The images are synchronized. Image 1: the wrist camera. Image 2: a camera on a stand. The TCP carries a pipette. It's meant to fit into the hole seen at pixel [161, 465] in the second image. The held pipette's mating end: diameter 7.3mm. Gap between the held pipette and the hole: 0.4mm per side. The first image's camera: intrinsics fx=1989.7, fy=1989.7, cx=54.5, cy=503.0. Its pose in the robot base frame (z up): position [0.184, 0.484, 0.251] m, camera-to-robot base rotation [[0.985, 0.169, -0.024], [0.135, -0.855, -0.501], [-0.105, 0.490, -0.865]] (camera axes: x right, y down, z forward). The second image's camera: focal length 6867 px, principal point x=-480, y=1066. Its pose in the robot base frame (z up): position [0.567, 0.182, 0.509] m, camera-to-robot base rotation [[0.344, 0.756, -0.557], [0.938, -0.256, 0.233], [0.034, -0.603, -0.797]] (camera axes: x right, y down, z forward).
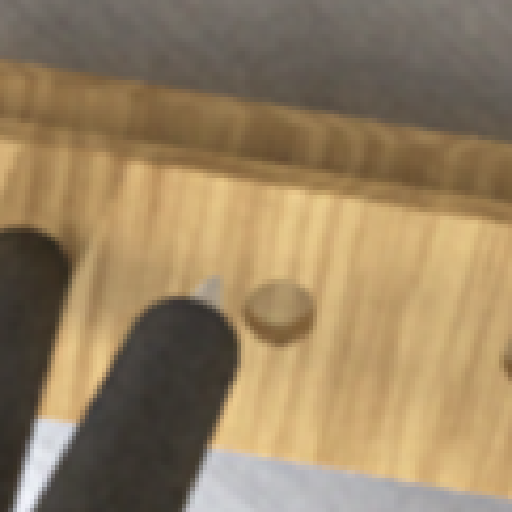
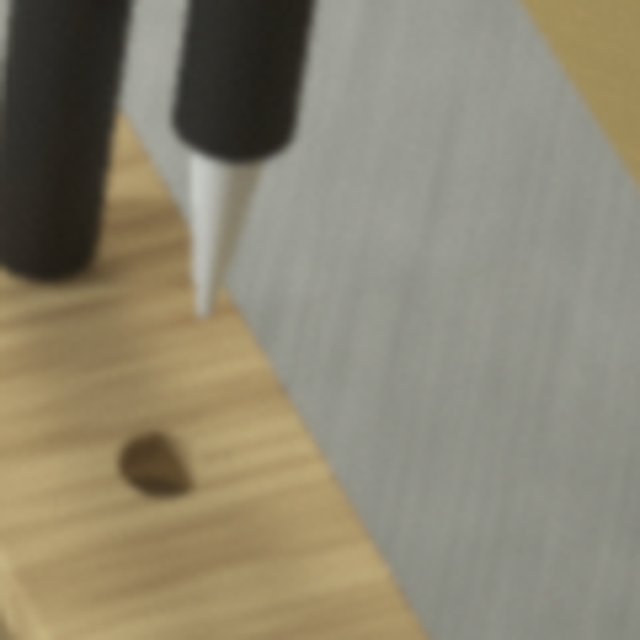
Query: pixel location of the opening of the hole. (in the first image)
x=280, y=313
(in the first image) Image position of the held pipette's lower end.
x=216, y=281
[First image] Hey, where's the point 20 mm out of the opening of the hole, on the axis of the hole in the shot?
x=278, y=393
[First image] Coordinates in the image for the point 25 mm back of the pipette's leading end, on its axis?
x=176, y=366
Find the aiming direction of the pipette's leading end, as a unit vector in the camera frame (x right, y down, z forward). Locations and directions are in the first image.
[0.22, -0.41, 0.88]
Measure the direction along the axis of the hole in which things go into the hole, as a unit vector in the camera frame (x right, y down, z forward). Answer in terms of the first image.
[0.10, -0.49, 0.87]
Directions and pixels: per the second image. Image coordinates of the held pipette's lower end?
x=205, y=312
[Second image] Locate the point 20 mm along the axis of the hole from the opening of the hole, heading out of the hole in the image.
x=186, y=313
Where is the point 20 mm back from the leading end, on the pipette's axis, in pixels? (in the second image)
x=231, y=135
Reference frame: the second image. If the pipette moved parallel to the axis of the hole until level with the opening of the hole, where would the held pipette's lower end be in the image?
x=192, y=386
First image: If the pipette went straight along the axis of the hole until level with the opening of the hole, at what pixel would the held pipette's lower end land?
x=219, y=246
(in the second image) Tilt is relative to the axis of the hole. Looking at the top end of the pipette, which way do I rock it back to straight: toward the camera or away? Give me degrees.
Toward the camera, 8°
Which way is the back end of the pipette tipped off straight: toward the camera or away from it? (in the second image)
The back end is tipped away from the camera.
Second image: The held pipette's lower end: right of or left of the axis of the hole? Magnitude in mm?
1.7 mm right
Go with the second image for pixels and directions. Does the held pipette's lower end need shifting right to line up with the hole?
No
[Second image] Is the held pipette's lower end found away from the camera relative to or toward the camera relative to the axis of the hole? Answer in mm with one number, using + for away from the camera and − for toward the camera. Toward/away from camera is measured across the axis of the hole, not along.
10.2
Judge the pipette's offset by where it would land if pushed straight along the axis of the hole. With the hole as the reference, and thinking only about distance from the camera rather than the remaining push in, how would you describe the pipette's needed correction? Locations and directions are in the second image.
Closer to the camera
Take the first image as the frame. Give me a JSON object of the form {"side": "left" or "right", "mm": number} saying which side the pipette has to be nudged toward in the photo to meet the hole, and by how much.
{"side": "right", "mm": 7.0}
